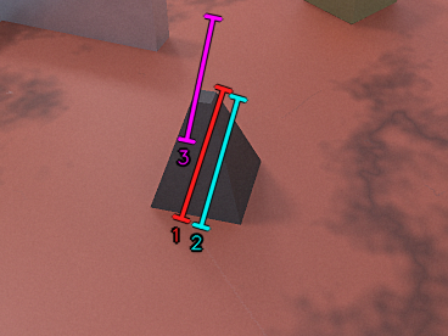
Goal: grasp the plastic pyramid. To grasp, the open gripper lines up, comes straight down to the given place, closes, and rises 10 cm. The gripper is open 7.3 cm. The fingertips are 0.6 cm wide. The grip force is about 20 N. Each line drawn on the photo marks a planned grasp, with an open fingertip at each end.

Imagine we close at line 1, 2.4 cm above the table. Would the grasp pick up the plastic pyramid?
Yes.
